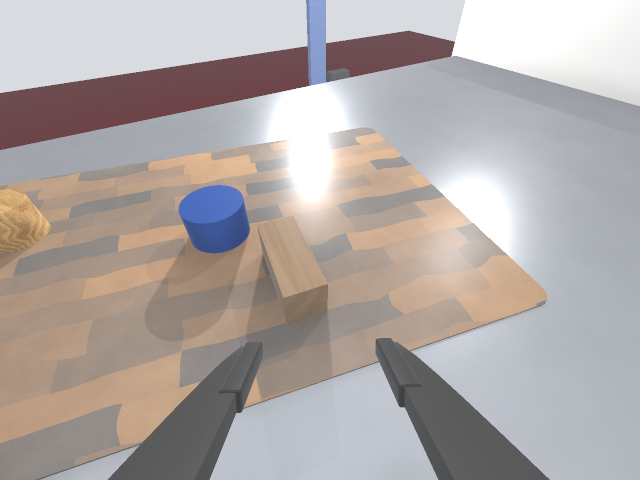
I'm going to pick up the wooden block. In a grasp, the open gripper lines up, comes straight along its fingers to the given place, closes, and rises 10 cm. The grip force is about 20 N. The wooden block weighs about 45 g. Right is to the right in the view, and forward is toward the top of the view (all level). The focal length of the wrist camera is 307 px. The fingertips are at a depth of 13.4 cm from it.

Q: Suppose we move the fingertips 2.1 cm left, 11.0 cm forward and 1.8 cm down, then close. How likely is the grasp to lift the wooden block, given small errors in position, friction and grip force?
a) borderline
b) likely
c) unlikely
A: c

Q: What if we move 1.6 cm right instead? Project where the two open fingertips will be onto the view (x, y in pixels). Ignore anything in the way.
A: (299, 349) and (411, 346)
